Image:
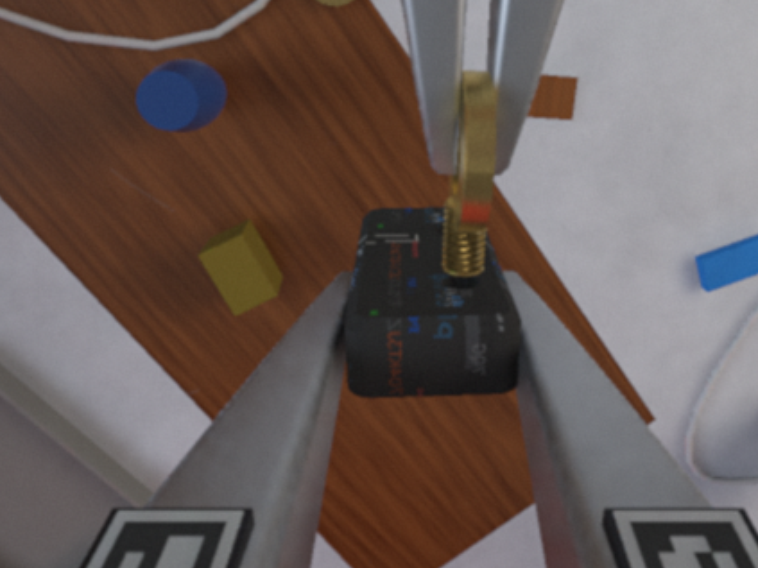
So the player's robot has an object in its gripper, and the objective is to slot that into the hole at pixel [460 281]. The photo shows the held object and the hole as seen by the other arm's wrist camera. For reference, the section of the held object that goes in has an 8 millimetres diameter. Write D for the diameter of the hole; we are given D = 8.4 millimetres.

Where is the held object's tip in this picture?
[462, 268]
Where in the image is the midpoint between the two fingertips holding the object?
[468, 172]
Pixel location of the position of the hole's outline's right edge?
[479, 281]
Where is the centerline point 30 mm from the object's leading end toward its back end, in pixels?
[471, 110]
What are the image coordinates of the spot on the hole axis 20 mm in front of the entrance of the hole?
[461, 192]
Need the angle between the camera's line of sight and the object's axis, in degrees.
66°
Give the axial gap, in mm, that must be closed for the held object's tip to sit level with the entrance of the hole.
9.3 mm
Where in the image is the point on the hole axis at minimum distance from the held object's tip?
[460, 240]
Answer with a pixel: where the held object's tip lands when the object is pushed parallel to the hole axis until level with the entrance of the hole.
[462, 312]
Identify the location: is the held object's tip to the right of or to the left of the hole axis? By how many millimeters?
right, 0.4 mm
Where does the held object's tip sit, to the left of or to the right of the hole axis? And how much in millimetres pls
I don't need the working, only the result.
right, 0.4 mm
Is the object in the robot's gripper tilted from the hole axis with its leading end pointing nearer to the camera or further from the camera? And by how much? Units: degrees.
further, 1°
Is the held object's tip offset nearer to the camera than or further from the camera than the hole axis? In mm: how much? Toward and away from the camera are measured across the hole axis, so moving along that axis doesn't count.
nearer, 14.5 mm
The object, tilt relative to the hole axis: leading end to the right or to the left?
left
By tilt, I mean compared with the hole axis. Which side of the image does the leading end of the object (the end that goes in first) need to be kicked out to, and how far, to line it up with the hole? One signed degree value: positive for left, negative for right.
-2°
